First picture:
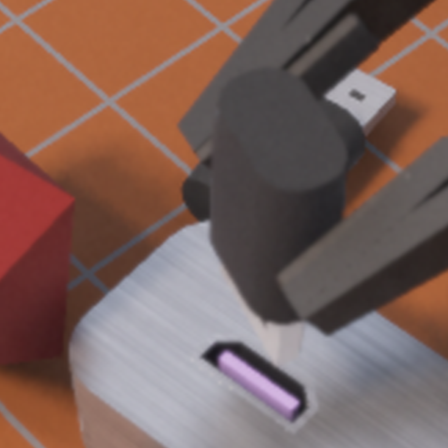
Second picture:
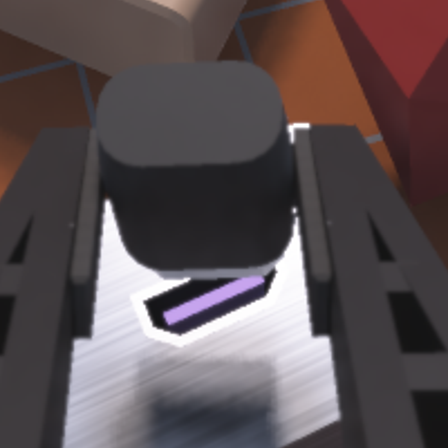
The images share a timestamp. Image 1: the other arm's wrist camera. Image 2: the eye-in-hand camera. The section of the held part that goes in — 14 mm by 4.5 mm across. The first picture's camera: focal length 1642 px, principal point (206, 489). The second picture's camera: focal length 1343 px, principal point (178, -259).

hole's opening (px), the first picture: (258, 376)
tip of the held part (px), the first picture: (265, 312)
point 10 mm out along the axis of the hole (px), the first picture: (259, 326)
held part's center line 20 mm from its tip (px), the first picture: (275, 200)
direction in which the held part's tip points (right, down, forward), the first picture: [-0.02, 0.47, 0.88]
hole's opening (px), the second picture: (214, 294)
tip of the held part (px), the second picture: (213, 256)
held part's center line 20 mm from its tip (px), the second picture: (198, 169)
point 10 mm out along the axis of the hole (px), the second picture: (212, 256)
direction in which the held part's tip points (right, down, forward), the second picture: [0.09, 0.66, 0.74]
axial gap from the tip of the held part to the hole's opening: 12.1 mm
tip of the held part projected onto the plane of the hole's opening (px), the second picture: (215, 302)
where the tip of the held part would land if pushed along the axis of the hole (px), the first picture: (264, 373)
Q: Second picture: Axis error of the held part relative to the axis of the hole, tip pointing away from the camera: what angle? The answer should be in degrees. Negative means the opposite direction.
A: 1.0
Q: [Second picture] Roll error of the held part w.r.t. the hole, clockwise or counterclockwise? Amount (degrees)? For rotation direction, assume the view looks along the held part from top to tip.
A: 23.0 deg clockwise
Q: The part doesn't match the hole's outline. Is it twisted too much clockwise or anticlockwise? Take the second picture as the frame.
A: clockwise
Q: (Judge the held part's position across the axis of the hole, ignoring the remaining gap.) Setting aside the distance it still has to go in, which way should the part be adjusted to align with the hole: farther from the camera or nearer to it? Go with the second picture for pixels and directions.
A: Farther
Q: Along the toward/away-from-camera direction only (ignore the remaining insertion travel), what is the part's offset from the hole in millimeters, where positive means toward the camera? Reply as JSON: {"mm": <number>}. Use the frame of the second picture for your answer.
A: {"mm": 0.8}
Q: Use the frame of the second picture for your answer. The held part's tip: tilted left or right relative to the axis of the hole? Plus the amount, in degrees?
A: 2.8 deg right
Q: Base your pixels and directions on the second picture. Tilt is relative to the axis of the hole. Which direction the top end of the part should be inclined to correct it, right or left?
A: It should be inclined to the right.
